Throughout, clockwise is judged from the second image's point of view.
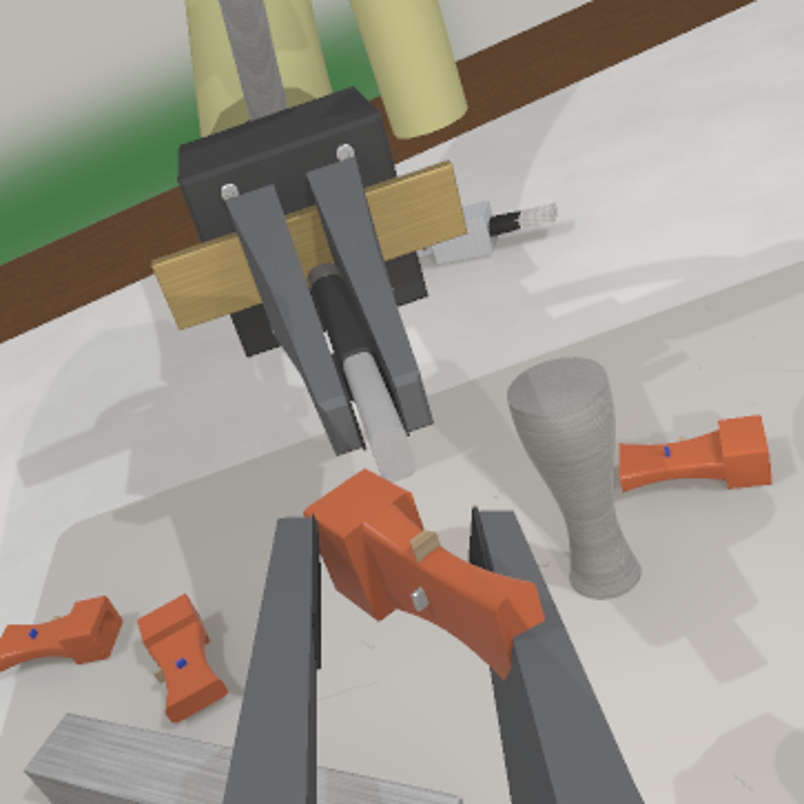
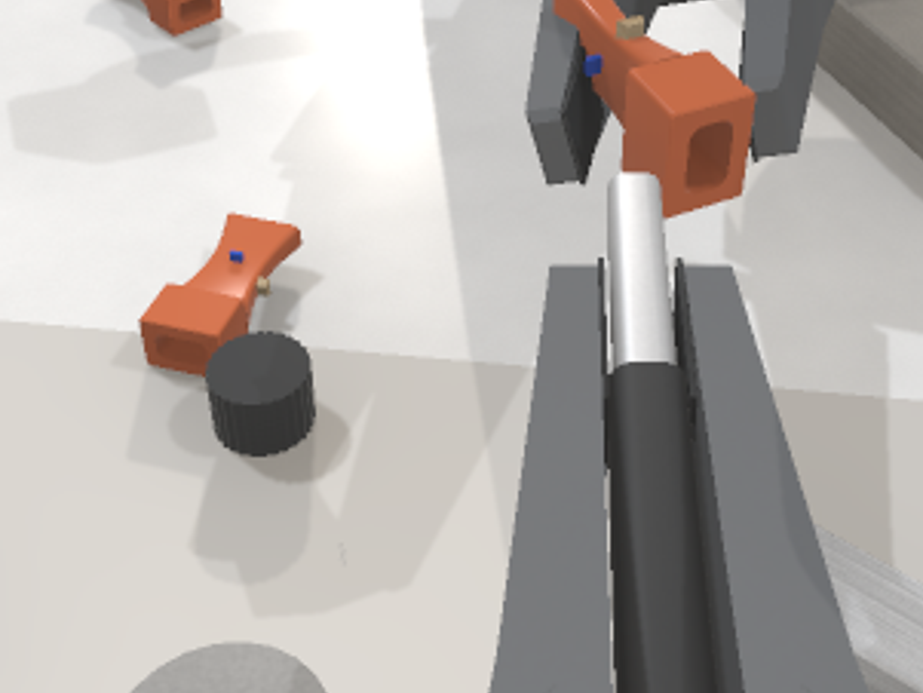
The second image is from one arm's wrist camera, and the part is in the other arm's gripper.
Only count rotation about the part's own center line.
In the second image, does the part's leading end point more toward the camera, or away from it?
Toward

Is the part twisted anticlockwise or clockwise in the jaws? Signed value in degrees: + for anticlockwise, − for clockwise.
-19.6

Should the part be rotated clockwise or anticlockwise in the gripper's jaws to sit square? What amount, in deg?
19.6° anticlockwise
